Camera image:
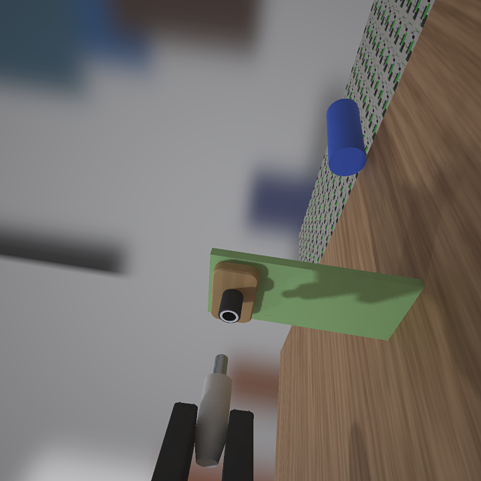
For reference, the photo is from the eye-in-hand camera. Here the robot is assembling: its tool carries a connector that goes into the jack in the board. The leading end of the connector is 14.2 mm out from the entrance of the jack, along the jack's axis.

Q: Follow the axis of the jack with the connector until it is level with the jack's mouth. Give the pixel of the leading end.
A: [227, 328]
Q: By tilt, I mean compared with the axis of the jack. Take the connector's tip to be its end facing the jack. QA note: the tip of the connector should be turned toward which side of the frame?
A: Right
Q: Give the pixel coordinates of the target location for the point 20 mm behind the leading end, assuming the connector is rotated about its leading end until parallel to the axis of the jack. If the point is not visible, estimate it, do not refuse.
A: [212, 405]
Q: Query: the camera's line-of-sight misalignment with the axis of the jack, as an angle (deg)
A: 52
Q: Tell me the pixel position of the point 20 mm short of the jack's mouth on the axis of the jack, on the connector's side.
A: [221, 357]
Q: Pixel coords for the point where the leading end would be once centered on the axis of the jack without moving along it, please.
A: [223, 344]
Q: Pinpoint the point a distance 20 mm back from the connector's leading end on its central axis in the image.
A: [215, 404]
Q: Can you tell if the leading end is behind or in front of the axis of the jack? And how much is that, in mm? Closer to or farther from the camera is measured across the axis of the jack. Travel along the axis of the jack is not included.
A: 9.1 mm behind
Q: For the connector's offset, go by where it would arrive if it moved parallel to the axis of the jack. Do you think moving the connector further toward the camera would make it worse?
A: No
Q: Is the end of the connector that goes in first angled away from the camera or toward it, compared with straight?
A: away
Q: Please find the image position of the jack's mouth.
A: [229, 316]
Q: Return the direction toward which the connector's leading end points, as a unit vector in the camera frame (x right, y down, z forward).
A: [0.07, -0.55, 0.83]
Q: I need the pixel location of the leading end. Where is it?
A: [222, 356]
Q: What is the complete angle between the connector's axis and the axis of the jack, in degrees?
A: 5
